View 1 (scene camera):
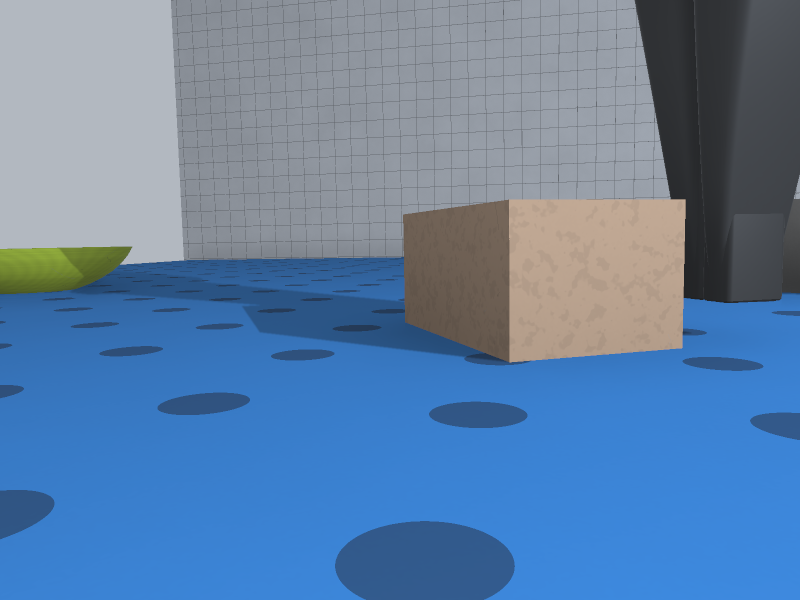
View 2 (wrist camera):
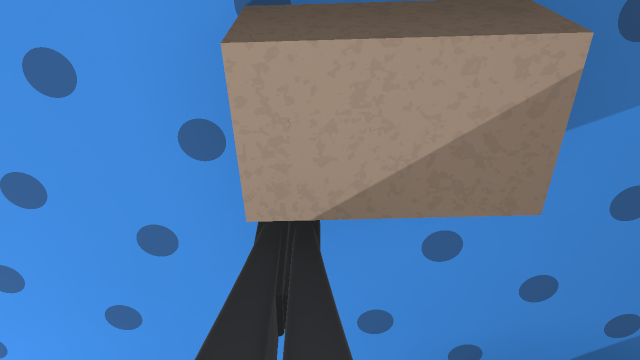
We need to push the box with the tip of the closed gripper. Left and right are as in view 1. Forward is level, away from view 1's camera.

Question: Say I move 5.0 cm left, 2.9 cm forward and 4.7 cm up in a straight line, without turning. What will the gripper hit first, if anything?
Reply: The box
